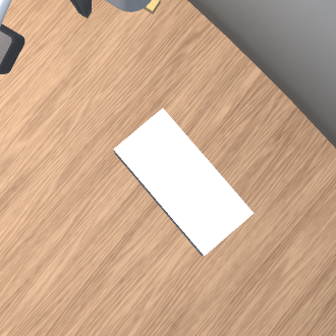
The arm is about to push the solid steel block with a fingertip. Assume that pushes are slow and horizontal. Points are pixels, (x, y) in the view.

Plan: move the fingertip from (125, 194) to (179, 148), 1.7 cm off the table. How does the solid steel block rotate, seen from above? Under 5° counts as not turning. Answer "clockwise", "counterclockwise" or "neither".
clockwise
